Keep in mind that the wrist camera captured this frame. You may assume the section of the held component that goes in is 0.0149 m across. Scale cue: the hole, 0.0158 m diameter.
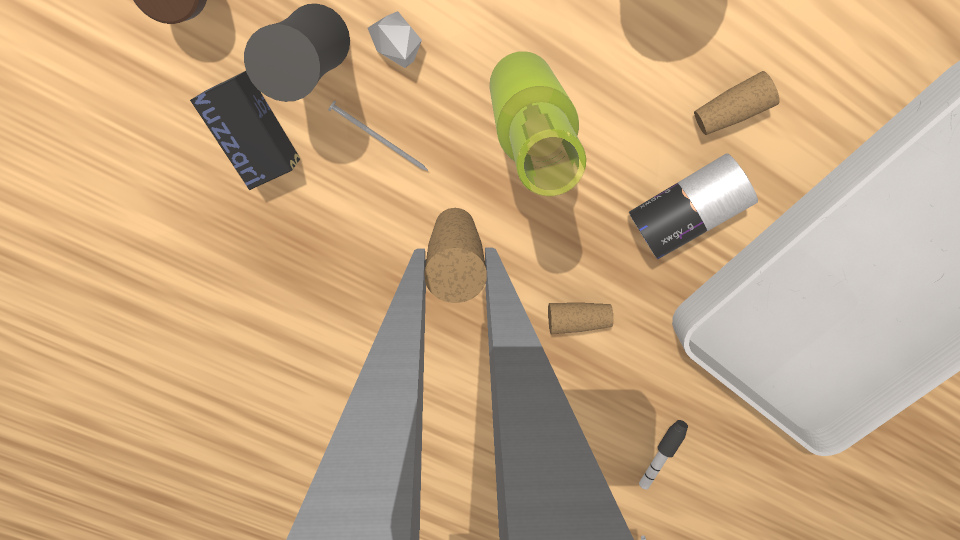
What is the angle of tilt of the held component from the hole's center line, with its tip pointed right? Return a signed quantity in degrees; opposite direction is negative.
-1
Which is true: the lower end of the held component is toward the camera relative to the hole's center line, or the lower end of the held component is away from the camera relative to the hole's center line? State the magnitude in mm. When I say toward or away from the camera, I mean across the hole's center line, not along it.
Away, 13.9 mm
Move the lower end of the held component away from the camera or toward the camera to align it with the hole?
Toward
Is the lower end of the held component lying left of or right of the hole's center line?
Left
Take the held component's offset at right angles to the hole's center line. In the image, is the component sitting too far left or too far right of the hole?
Left
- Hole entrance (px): (551, 164)
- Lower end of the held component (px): (454, 225)
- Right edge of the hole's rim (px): (579, 159)
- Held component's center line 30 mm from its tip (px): (455, 274)
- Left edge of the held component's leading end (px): (435, 228)
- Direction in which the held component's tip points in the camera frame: [-0.04, -0.47, 0.88]
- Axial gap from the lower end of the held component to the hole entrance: 1.4 mm
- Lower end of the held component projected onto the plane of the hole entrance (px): (454, 223)
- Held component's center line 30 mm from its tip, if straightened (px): (453, 274)
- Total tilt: 1°
